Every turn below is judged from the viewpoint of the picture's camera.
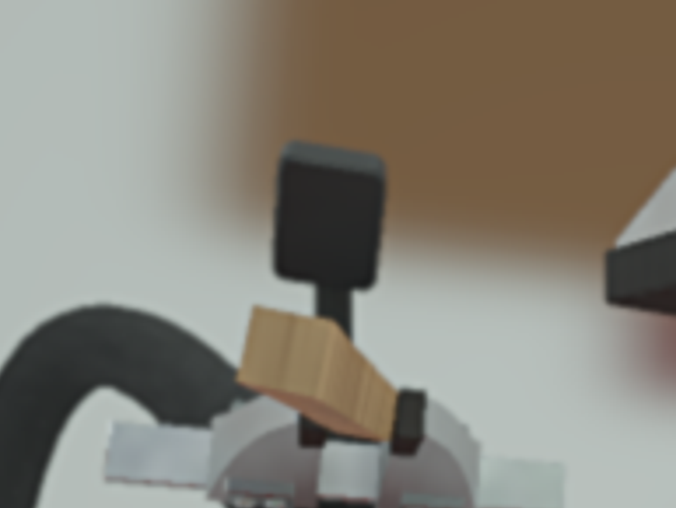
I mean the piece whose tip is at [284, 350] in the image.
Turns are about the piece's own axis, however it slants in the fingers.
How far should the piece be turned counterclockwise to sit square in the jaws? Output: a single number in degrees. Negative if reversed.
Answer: +7

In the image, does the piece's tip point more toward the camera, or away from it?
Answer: toward
